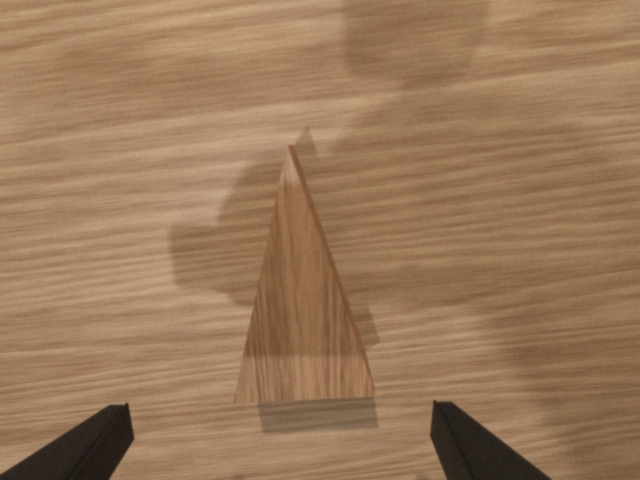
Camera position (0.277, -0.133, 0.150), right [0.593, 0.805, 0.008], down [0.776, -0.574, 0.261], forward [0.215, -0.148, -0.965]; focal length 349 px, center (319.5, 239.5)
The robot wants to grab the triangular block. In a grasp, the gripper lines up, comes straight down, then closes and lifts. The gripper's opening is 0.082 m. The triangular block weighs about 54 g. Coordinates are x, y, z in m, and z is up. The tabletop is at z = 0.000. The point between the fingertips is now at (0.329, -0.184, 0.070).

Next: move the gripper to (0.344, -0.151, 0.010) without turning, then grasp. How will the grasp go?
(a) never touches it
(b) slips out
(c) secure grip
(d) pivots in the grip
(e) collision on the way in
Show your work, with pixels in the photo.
Open fingertips: (282, 298) and (470, 297)
Their height above the table: 0.010 m
Way in: a finger hits the triangular block at (276, 308).
Answer: e

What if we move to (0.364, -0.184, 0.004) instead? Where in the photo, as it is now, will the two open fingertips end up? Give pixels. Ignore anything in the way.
(254, 362) and (424, 361)
